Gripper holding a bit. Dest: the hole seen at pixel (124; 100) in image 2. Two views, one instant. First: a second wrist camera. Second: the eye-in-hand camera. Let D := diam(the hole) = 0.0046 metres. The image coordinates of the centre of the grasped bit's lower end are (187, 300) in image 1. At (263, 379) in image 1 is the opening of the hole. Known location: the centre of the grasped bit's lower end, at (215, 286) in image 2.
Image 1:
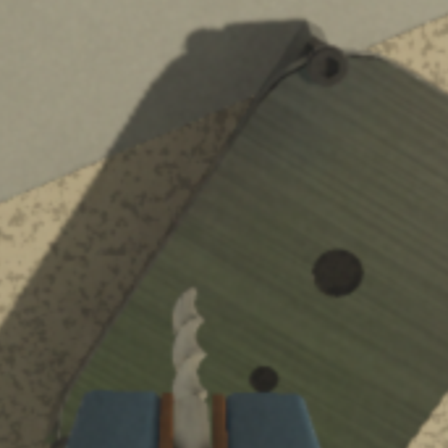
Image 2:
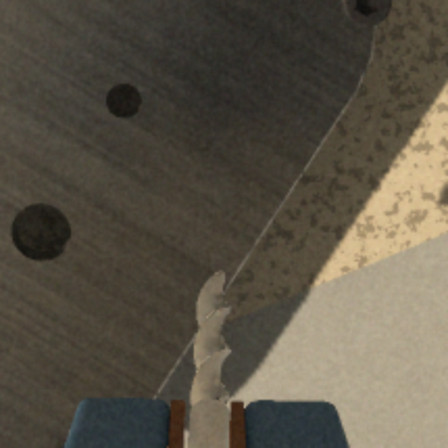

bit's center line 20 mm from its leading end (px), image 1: (189, 365)
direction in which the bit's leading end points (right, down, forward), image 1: [0.02, -0.17, 0.98]
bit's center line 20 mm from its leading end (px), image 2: (212, 363)
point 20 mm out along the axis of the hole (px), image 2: (112, 145)
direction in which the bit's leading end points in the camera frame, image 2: [0.05, -0.18, 0.98]
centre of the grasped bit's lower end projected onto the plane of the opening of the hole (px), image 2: (215, 247)
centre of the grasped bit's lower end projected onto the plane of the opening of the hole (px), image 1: (187, 261)
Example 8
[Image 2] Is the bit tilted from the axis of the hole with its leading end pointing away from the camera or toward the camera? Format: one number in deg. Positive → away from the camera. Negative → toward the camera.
-2.1
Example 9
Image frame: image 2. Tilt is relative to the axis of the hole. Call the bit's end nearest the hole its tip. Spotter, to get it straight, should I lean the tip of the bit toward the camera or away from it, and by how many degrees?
Away from the camera, 2.1°
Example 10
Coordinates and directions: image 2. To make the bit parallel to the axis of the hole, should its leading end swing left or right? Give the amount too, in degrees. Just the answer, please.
0.6° left
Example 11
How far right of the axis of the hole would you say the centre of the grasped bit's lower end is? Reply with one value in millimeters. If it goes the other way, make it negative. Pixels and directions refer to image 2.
13.6
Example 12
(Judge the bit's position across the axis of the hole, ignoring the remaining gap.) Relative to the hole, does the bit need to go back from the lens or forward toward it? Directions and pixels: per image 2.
Forward toward the lens, 17.9 mm.
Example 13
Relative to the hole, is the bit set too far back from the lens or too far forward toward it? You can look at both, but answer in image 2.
Too far back from the lens, 17.9 mm.
